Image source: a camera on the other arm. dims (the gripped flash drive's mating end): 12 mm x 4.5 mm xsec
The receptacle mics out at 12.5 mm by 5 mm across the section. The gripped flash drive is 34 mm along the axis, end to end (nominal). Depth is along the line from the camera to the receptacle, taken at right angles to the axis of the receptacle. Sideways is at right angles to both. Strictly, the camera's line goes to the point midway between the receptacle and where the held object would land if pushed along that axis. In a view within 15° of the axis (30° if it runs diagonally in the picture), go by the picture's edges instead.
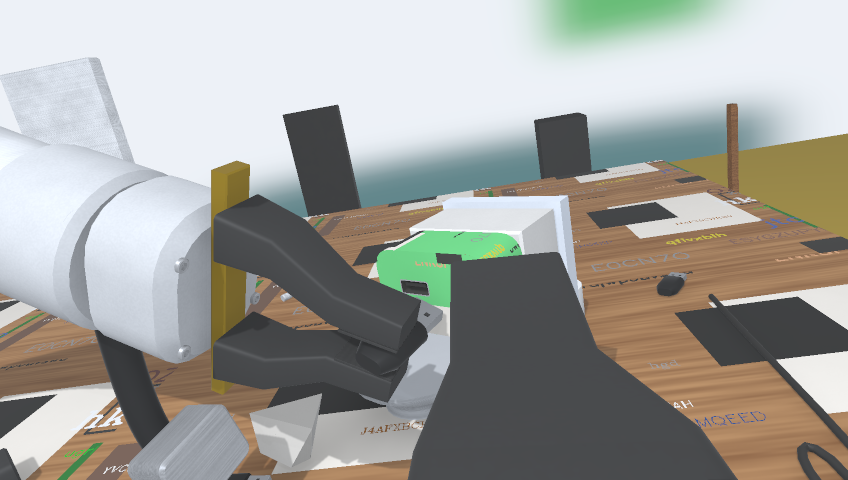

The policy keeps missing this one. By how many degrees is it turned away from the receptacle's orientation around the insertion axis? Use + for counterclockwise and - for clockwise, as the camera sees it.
-22°
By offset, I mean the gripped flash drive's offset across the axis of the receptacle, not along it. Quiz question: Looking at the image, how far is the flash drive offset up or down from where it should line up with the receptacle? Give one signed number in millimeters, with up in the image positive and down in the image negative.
-9.1 mm
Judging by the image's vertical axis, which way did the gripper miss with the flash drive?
Down
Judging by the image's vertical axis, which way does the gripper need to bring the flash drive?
Up
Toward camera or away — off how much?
2.2 mm toward the camera.
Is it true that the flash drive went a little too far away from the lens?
No
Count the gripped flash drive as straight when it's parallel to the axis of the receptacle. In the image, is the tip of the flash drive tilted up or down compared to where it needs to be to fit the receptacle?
up
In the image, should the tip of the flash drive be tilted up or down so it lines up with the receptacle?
down
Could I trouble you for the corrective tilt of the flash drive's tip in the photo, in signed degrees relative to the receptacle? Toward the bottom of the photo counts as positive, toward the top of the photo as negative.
+5°
